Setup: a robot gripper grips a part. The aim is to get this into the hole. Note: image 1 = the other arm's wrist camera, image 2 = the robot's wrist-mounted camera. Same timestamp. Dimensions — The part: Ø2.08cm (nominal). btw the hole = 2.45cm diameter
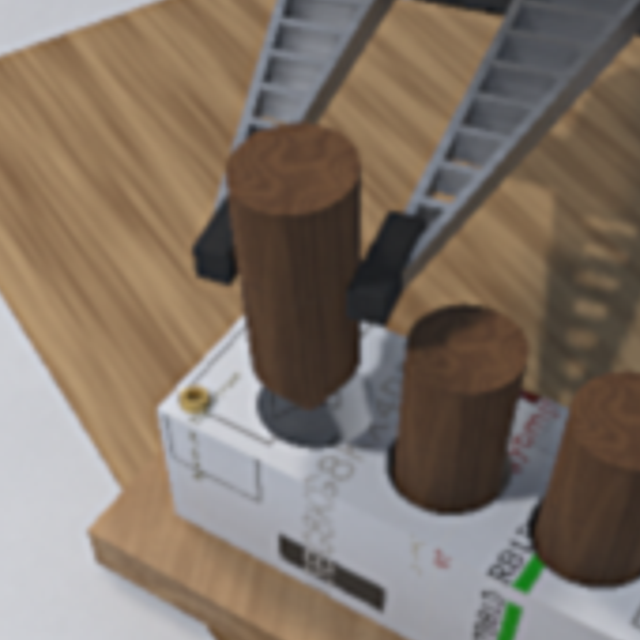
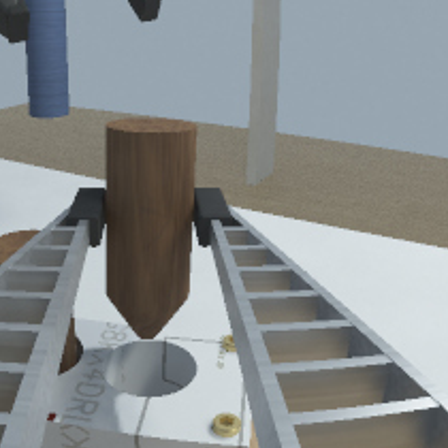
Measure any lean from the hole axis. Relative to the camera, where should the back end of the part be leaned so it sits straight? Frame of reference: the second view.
Toward the camera
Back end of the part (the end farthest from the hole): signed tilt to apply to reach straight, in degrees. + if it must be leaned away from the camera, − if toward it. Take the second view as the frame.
-3°
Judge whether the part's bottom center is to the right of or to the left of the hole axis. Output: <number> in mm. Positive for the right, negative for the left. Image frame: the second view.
-0.7
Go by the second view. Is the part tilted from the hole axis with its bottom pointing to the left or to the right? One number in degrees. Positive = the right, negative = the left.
-1
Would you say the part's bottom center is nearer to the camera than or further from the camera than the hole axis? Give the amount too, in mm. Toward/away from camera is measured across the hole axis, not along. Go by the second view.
Further, 5.4 mm
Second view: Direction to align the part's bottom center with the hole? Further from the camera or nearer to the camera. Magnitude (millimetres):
Nearer, 5.4 mm
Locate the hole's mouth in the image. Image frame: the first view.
[315, 402]
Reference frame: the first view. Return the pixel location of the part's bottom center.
[309, 399]
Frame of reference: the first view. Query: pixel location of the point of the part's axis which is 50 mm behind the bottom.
[294, 191]
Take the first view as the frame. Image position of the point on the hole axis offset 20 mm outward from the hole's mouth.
[315, 329]
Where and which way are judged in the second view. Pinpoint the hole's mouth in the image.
[149, 366]
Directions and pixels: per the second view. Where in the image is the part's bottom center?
[146, 334]
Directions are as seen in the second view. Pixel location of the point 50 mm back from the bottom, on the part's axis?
[150, 144]
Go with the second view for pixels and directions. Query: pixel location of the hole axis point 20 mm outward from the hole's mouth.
[149, 301]
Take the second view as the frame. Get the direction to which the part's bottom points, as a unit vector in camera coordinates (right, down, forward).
[-0.02, 0.97, 0.24]
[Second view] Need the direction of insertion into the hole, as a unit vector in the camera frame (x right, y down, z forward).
[0.00, 0.96, 0.30]
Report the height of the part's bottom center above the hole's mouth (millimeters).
6.6 mm
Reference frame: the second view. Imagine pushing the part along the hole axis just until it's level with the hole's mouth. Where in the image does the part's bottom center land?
[146, 354]
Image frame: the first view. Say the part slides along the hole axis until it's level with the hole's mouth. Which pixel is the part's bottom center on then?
[309, 422]
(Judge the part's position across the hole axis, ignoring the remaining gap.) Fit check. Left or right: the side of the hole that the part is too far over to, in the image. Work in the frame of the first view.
Left
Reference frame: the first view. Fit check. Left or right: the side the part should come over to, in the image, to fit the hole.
Right
